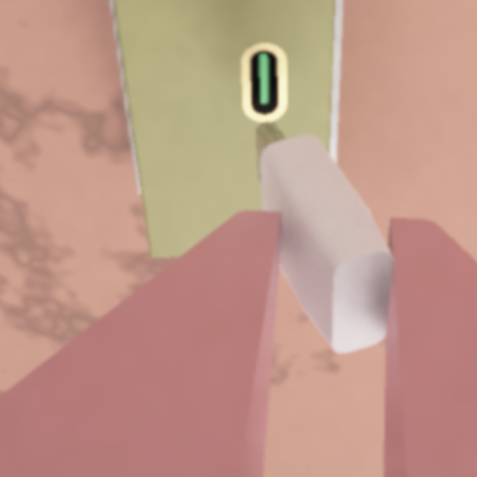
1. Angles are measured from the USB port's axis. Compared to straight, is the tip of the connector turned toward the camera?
No
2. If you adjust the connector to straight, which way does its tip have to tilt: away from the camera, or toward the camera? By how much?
Toward the camera, 4 degrees
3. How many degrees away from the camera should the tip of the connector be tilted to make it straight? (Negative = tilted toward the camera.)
-4°
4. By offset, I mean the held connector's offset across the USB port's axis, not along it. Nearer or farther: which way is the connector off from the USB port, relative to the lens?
Farther
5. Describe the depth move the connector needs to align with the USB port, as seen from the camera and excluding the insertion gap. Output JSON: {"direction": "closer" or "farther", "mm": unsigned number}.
{"direction": "closer", "mm": 4}
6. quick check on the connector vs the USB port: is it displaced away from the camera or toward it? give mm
away from the camera, 4 mm
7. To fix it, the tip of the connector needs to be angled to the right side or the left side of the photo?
It needs to be angled to the right side.
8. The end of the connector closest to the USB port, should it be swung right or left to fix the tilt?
It should be swung right.
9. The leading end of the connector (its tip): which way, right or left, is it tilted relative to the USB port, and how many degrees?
Left, 18°
